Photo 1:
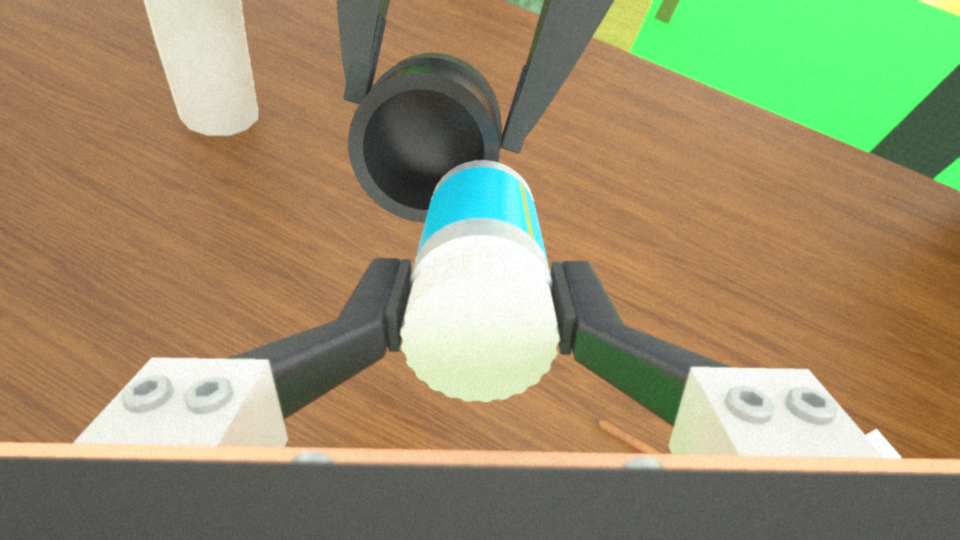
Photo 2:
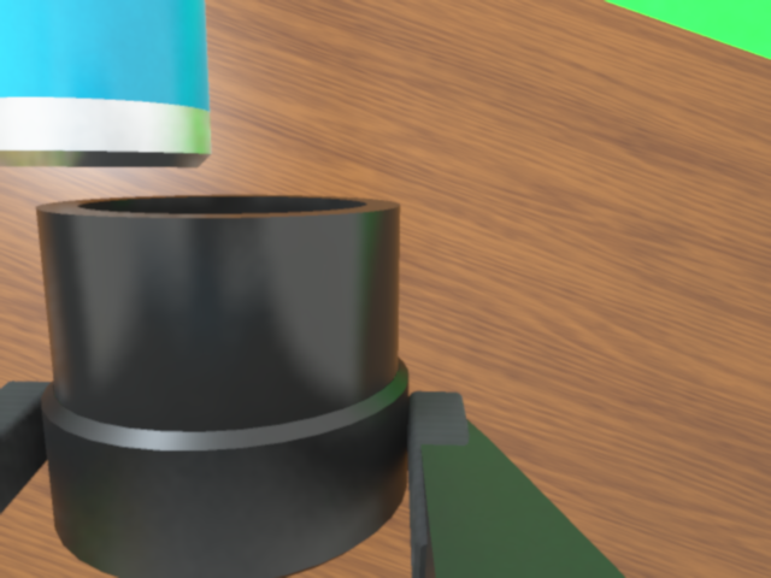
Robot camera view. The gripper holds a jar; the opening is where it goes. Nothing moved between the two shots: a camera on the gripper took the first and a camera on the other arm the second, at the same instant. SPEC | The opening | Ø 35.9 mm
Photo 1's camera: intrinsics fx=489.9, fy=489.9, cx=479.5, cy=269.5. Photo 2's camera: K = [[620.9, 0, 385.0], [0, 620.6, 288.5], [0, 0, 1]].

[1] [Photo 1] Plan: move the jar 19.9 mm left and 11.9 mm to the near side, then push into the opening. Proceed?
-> Yes. It's already straight, so go ahead.
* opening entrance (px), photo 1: (423,153)
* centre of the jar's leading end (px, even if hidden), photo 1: (482,208)
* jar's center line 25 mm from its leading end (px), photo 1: (481,245)
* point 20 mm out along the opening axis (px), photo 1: (415,174)
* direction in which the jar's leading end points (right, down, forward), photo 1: [0.01, -0.49, 0.87]
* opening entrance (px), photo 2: (230,203)
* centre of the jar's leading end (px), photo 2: (101,167)
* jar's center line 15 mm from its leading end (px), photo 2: (93,58)
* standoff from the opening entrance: 4.4 mm
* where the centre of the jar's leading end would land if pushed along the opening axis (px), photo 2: (104,197)
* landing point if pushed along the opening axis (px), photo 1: (482,203)

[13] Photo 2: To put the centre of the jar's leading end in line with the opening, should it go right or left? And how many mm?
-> 16.3 mm right
